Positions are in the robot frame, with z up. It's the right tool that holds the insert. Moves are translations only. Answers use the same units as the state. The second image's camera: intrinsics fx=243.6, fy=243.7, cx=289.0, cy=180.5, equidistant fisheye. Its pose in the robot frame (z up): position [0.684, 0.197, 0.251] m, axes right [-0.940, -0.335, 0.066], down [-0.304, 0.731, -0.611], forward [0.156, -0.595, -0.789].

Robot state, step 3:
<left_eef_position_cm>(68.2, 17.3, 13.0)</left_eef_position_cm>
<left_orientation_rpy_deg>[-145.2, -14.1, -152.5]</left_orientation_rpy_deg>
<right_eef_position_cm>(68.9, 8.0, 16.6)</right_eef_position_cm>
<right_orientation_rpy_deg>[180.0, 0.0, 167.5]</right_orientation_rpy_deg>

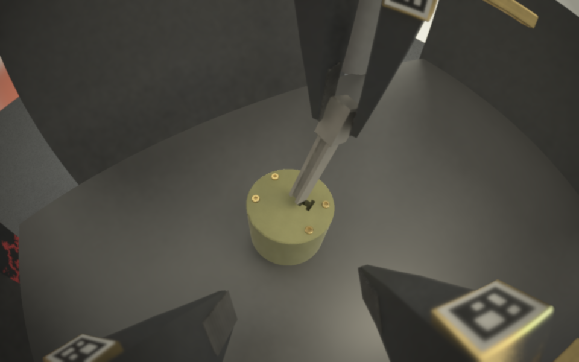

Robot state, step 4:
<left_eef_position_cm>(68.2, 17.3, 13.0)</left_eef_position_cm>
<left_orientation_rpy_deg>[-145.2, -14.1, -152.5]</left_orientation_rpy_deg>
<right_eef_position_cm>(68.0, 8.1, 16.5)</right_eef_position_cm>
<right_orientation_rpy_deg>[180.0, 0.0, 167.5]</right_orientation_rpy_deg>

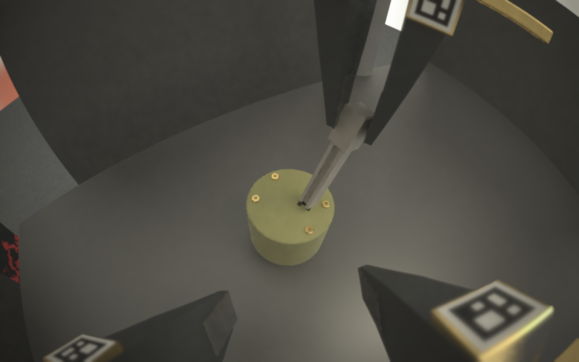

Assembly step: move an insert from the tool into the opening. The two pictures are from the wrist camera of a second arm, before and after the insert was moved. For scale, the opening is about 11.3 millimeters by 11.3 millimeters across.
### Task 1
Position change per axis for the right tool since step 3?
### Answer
(-0.9, 0.1, -0.1)
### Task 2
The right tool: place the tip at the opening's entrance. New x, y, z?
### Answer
(68.1, 7.9, 16.1)
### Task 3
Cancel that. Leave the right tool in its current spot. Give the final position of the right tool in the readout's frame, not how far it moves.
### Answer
(68.0, 8.1, 16.5)
